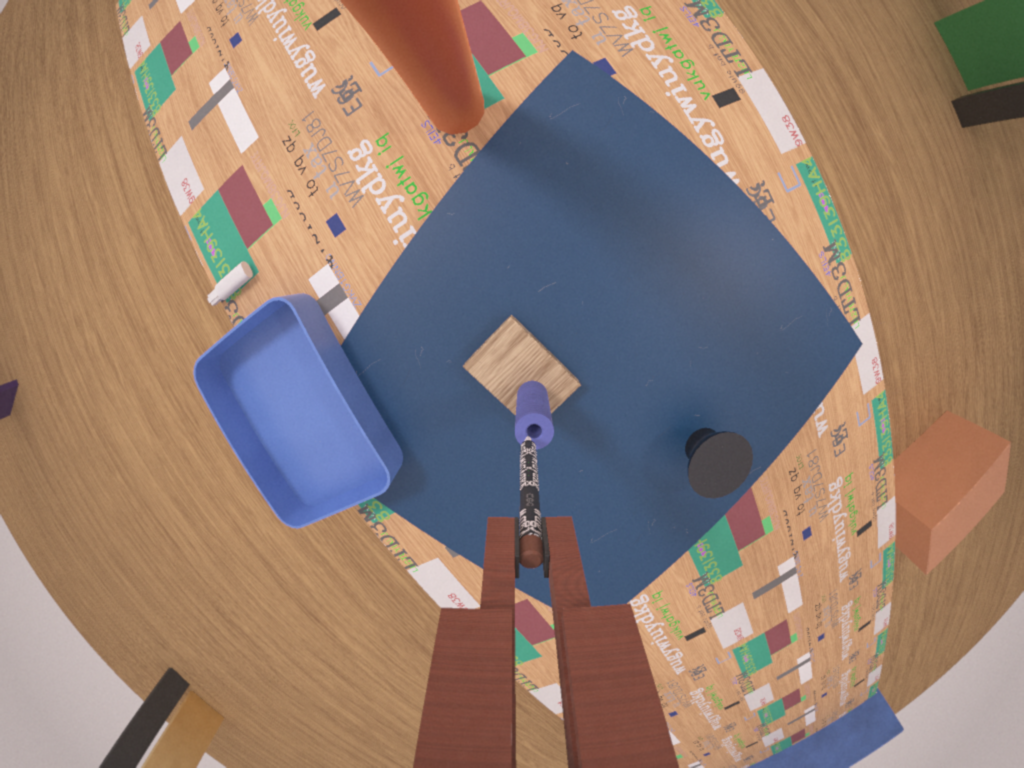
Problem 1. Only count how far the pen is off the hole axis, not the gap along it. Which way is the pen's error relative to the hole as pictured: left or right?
Left
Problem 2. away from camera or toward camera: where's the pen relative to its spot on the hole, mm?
away from camera, 1.7 mm
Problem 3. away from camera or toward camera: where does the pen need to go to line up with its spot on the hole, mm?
toward camera, 1.7 mm
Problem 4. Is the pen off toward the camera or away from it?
away
